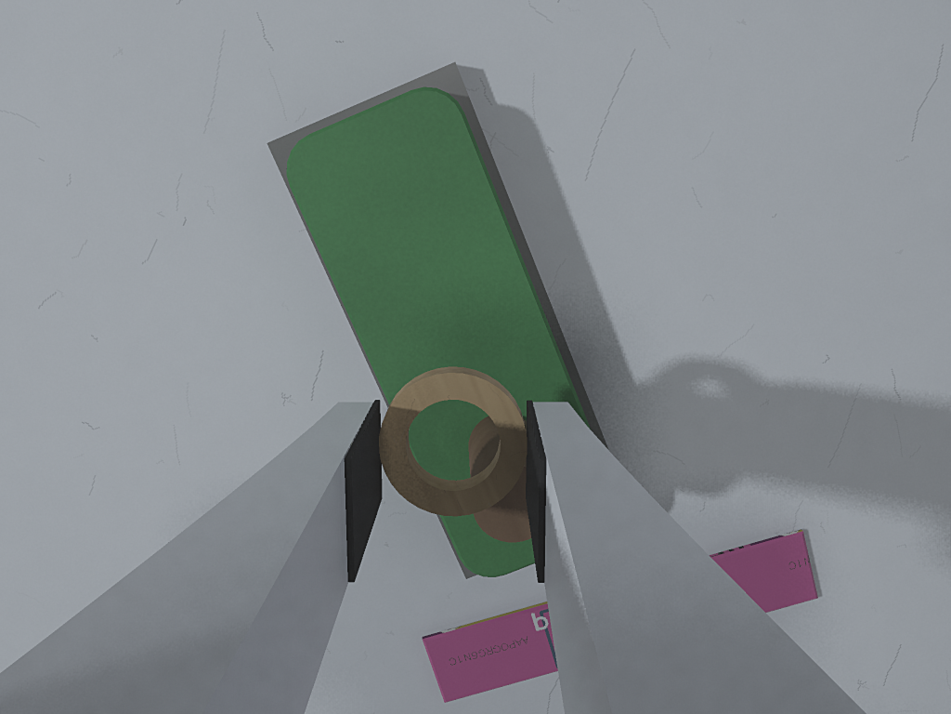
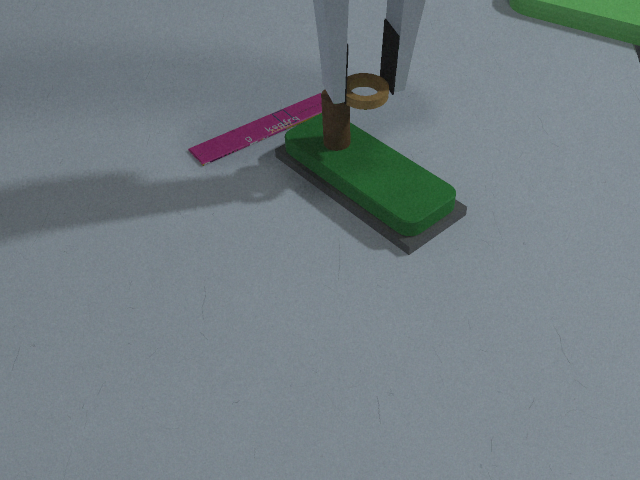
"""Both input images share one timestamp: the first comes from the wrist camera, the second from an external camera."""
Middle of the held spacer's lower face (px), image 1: [454, 436]
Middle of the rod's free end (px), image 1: [513, 504]
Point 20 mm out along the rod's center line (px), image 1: [523, 558]
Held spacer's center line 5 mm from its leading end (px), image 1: [453, 445]
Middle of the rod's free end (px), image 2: [335, 94]
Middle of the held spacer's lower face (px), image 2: [364, 95]
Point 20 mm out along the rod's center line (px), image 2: [333, 57]
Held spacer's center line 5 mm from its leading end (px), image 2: [364, 86]
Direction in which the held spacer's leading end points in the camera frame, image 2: [0.00, 0.68, 0.74]
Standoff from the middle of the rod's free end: 5.0 mm
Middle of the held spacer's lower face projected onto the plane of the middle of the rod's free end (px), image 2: [364, 104]
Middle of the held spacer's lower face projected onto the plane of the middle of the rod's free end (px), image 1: [453, 426]
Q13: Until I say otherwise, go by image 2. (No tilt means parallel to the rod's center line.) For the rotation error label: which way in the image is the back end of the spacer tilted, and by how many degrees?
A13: Right, 3°
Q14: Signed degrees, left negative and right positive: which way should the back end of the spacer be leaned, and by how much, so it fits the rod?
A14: -3°
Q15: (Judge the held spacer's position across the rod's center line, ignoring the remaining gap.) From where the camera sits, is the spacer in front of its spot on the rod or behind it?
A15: in front
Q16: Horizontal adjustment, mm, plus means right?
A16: -14.1 mm
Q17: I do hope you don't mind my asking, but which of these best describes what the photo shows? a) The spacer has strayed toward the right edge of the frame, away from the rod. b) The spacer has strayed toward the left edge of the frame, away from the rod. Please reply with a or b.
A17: a
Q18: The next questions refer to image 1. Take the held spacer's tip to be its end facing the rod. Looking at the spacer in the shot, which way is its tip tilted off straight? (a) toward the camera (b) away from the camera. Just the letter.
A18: b
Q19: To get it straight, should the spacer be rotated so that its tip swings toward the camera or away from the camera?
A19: Toward the camera
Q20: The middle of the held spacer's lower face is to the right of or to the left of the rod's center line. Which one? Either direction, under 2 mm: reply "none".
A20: Left
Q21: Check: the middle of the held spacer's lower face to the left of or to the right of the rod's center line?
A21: Left
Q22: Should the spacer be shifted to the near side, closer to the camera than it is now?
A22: No
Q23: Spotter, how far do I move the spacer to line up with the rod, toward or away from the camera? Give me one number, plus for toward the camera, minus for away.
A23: -15.0 mm
